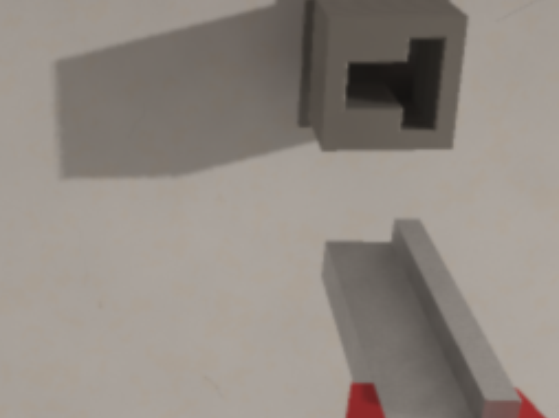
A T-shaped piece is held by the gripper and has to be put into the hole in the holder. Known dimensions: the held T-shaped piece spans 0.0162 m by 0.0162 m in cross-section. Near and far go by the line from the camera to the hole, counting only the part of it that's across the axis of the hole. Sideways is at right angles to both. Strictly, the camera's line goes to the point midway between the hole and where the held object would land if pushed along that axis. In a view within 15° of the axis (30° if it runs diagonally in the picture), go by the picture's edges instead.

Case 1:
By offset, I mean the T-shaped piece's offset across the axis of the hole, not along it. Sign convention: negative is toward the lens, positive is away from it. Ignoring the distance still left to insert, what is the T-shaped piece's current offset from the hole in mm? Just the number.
14.6
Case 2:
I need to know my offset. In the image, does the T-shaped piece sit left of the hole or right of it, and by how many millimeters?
Left of it, 18.9 mm
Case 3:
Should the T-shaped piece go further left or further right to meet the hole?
right
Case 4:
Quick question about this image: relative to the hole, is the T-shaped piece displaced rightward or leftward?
It's displaced leftward.
